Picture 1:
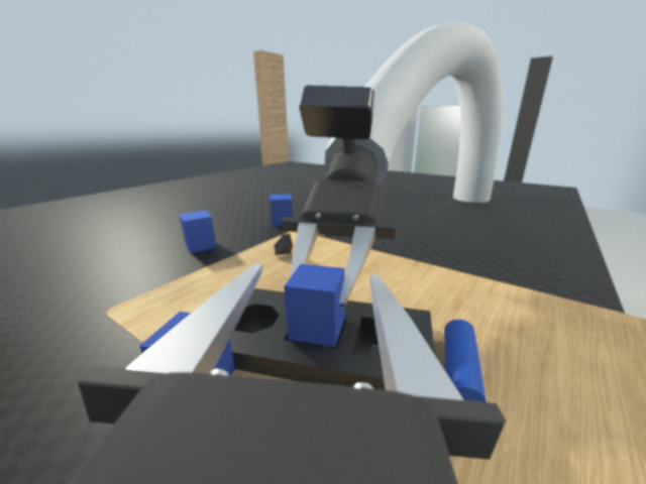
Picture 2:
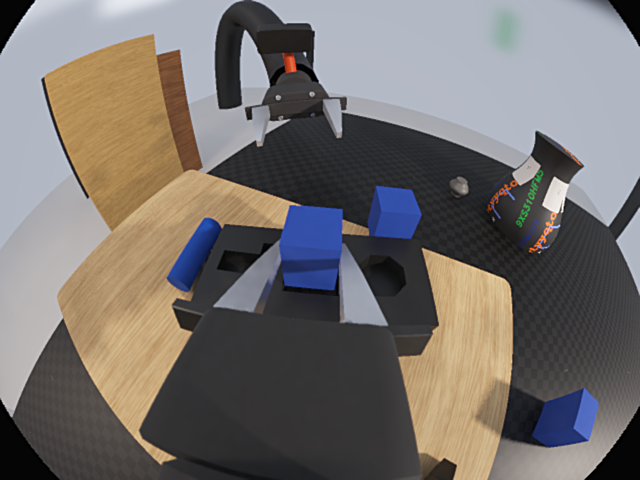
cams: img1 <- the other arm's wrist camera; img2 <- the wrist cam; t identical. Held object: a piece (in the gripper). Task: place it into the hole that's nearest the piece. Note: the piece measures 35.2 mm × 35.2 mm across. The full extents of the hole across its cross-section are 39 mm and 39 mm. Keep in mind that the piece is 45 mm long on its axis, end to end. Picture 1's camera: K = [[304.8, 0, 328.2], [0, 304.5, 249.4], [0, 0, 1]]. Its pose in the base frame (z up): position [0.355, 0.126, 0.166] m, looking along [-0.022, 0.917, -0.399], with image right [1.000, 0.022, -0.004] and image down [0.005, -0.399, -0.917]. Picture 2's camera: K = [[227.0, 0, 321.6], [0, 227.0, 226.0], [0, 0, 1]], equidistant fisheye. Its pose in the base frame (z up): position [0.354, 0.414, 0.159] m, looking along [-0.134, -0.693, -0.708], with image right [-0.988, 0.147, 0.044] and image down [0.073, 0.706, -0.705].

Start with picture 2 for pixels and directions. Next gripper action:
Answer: Move the piece 2 mm to the near side. Then slide it straight in.
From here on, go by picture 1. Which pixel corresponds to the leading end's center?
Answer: (317, 327)
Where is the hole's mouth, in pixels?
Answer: (317, 327)
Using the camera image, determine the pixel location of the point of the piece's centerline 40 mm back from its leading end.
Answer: (316, 282)
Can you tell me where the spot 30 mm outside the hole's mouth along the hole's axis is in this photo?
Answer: (316, 293)
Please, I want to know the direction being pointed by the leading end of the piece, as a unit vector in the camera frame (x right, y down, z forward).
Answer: [0.02, 0.92, 0.40]
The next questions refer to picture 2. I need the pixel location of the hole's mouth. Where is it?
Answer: (312, 269)
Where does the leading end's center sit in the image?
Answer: (311, 267)
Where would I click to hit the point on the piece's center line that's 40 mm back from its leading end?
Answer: (313, 231)
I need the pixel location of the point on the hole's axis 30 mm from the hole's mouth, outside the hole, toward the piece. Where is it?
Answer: (313, 244)
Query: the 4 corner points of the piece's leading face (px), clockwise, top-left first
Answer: (292, 247), (335, 251), (334, 290), (284, 285)
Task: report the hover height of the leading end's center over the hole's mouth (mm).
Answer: 0 mm
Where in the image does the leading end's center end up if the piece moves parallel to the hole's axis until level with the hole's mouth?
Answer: (311, 268)
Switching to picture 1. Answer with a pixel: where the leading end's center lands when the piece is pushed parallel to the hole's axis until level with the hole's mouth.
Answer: (317, 328)
